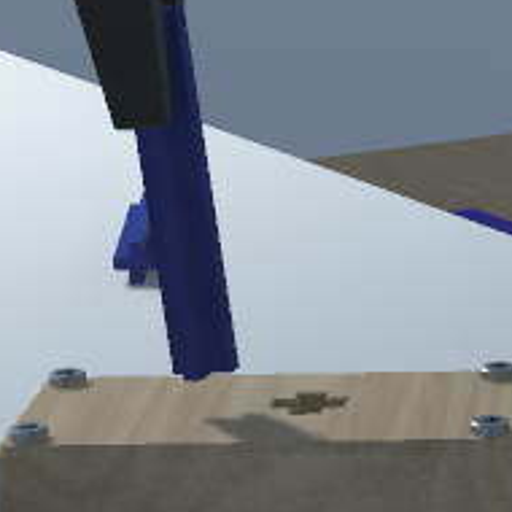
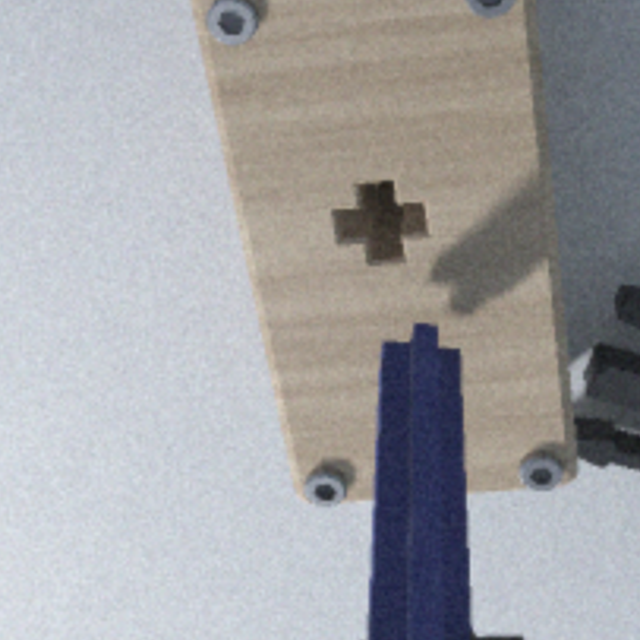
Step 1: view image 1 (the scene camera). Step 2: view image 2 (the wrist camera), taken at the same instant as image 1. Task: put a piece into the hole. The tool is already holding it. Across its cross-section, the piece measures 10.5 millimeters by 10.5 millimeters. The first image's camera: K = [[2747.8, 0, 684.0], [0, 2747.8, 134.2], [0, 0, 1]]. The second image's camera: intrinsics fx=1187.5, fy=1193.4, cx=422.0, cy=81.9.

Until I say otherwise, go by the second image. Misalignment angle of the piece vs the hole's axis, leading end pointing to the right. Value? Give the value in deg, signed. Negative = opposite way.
-2

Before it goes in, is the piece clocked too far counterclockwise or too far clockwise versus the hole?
clockwise

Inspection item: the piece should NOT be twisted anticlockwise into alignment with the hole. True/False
False

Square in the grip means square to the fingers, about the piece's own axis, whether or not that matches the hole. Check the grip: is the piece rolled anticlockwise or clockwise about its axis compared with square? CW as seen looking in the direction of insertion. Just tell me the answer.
Clockwise

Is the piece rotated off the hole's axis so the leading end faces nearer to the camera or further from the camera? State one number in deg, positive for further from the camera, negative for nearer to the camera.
-6

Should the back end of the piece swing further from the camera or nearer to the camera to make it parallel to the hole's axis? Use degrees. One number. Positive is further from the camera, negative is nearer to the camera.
-6

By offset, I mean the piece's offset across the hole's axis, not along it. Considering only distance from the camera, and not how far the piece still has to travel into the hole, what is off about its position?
It is too far from the camera

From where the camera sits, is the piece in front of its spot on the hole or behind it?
behind

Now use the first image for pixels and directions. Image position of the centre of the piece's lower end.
[206, 370]

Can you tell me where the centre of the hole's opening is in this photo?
[309, 403]

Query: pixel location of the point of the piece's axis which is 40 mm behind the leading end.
[169, 135]

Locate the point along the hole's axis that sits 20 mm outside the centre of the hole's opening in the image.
[305, 286]

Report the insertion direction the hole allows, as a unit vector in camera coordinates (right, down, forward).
[0.01, 0.98, 0.19]

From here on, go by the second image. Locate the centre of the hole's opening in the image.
[381, 223]

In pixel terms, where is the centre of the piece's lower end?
[420, 353]

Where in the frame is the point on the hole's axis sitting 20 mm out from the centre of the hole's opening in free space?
[370, 309]

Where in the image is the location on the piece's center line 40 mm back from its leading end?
[419, 620]

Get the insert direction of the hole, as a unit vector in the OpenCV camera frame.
[0.03, -0.40, 0.92]

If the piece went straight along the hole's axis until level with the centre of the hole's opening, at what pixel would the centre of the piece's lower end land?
[421, 323]

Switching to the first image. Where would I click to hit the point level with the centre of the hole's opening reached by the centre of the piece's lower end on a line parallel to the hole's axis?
[208, 410]
